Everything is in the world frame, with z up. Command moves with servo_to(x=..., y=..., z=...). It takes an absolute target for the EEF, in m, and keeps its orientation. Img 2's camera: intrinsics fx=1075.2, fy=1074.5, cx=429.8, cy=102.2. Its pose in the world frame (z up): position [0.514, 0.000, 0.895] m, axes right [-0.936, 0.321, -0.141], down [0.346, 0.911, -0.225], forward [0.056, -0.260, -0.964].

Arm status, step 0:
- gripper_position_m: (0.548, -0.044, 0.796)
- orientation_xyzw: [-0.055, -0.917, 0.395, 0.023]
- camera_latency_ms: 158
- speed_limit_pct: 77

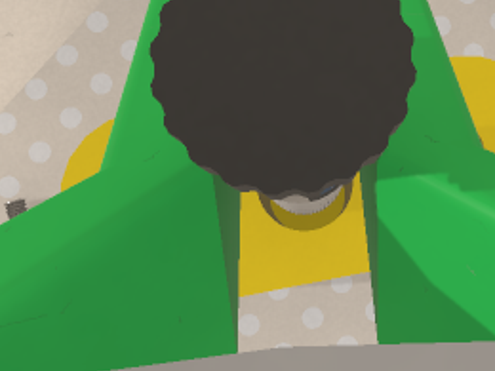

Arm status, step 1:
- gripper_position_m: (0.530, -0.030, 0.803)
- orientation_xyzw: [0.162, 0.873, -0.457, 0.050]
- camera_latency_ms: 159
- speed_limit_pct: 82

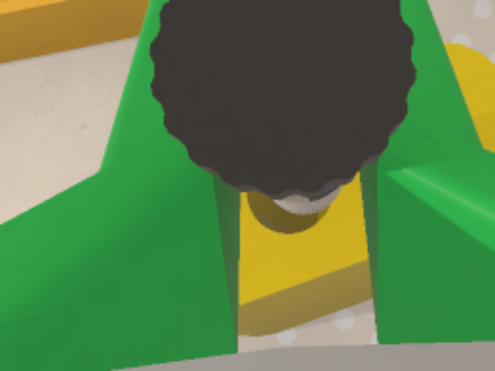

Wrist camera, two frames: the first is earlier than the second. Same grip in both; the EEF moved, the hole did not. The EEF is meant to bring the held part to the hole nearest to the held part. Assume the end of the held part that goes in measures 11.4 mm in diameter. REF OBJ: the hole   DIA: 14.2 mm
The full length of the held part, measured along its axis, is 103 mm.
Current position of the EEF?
(0.530, -0.030, 0.803)
